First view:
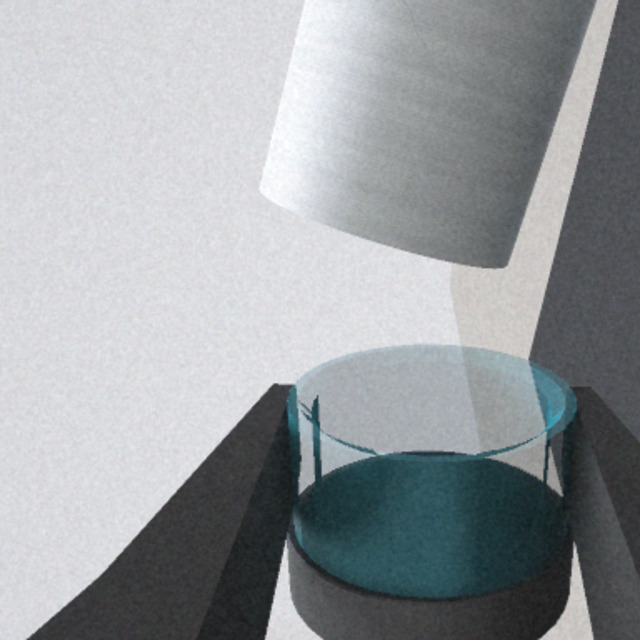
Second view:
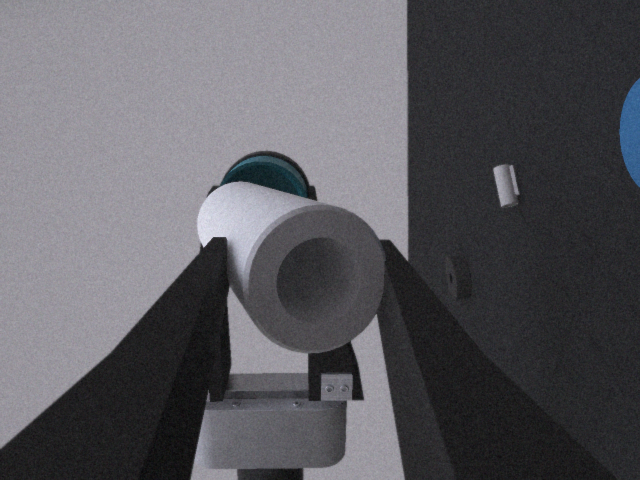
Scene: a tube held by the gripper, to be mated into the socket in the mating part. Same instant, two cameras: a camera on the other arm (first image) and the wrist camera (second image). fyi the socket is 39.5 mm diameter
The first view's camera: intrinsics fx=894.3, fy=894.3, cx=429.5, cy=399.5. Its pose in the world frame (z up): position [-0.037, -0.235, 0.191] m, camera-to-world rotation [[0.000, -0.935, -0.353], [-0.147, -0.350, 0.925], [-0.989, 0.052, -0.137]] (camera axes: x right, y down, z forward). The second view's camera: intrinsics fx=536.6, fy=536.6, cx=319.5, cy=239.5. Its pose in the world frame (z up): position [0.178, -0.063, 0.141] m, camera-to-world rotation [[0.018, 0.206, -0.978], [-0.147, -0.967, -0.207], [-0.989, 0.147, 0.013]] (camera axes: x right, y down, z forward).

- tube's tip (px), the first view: x=386, y=225
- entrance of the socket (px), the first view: x=432, y=394
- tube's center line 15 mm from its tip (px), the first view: x=415, y=125
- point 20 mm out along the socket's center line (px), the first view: x=433, y=276
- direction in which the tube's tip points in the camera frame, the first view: [-0.29, 0.91, 0.30]
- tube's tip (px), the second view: x=240, y=224
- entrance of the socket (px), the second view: x=261, y=208
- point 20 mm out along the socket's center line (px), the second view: x=258, y=217
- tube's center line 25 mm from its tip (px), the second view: x=251, y=232
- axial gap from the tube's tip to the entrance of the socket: 28.2 mm
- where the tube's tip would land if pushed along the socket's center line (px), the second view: x=247, y=211
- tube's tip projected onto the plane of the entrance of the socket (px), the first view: x=387, y=397

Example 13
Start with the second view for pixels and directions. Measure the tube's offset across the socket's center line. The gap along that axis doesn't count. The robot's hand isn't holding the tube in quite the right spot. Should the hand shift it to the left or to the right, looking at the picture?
It should shift it to the right.

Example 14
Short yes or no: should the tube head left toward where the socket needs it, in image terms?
No

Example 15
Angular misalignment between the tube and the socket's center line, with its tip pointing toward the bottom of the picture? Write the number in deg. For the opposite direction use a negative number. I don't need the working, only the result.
6

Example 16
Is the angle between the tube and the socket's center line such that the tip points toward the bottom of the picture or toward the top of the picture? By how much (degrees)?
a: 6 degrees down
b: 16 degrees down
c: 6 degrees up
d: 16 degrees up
a

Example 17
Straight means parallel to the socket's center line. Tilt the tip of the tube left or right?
Right

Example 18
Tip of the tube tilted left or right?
Left

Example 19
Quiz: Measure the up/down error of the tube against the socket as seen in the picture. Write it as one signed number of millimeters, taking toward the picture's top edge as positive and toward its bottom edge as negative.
-1.4 mm
